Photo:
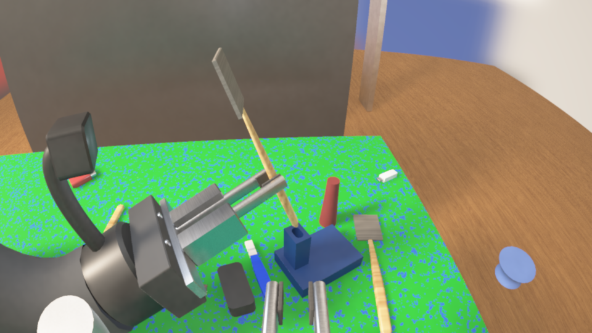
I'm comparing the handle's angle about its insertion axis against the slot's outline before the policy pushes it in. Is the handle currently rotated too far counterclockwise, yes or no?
No.
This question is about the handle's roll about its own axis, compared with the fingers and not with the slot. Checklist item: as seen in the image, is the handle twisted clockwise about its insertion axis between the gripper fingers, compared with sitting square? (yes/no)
Yes
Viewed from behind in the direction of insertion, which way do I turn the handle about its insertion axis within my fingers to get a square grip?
Anticlockwise
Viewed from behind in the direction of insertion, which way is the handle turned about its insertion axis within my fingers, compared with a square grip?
Clockwise
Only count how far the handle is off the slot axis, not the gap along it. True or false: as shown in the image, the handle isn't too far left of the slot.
False
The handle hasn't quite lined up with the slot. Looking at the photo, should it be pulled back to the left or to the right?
It should be pulled back to the right.
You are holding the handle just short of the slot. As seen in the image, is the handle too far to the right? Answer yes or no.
No
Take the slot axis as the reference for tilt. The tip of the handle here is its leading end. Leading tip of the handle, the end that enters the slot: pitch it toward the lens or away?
Toward the lens
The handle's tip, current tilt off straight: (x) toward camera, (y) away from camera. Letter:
y
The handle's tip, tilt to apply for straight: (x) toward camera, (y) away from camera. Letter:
x
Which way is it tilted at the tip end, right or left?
right
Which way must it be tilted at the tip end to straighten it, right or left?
left
